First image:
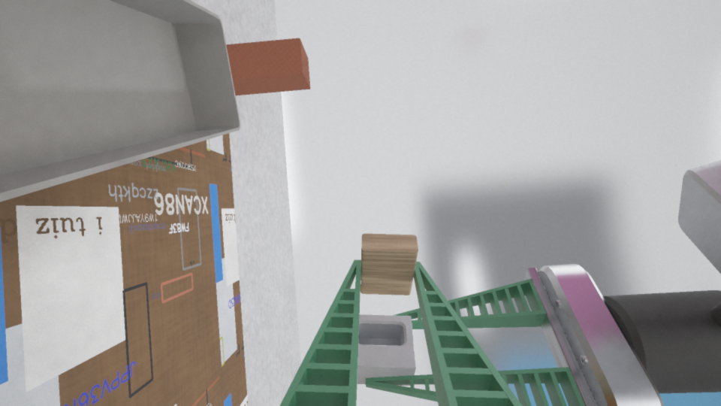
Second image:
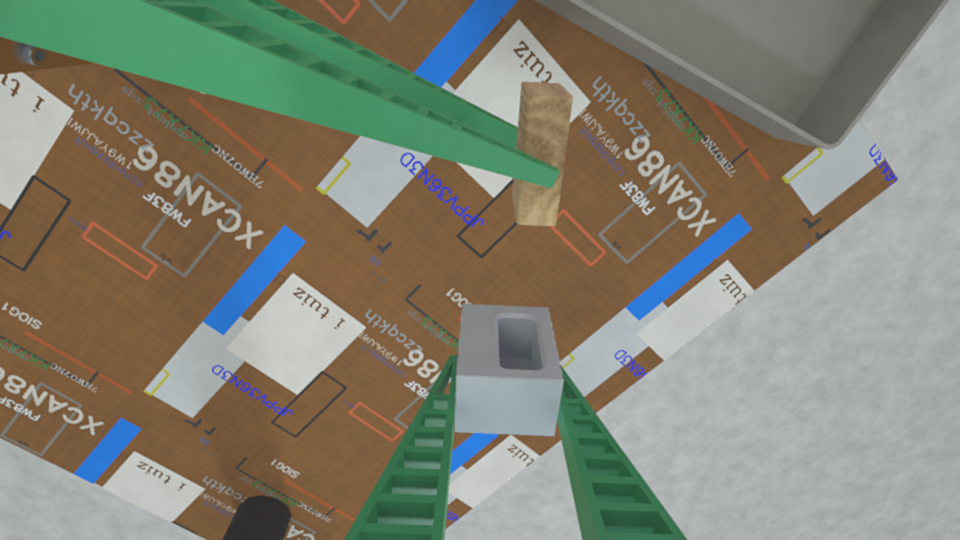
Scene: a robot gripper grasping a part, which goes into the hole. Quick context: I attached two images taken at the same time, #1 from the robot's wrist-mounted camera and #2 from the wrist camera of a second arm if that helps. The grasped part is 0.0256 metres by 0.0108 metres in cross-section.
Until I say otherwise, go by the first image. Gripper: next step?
It's lined up and straight, so push it straight in.
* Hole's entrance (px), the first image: (380, 333)
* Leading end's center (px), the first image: (385, 285)
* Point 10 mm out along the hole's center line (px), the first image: (381, 324)
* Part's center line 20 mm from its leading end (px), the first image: (387, 260)
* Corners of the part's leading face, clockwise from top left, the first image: (360, 276), (409, 278), (410, 295), (360, 294)
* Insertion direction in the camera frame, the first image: [-0.01, 0.76, 0.65]
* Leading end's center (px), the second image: (532, 208)
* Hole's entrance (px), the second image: (519, 339)
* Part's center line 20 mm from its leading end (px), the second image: (539, 138)
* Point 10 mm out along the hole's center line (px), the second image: (521, 314)
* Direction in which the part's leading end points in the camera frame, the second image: [-0.04, 0.88, 0.48]
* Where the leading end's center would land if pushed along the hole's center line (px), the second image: (519, 339)
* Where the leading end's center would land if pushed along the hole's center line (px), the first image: (380, 333)
